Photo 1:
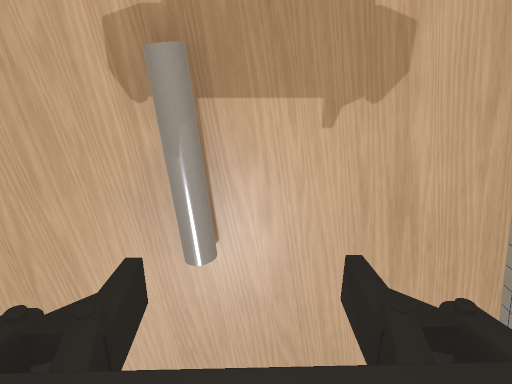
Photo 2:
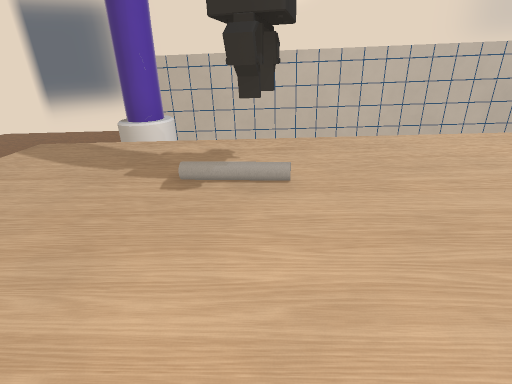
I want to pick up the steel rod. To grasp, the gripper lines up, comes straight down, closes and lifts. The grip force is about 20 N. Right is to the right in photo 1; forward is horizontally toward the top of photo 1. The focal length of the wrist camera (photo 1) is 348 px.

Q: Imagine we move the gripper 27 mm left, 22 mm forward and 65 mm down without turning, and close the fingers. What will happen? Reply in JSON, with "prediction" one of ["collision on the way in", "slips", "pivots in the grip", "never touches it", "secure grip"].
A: {"prediction": "secure grip"}

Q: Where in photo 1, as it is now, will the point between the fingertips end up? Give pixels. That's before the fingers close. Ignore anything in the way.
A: [185, 154]

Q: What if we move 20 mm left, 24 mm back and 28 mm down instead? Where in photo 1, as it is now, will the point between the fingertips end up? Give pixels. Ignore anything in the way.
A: [195, 287]

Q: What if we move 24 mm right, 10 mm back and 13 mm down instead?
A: [313, 281]

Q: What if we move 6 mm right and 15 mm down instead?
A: [261, 252]
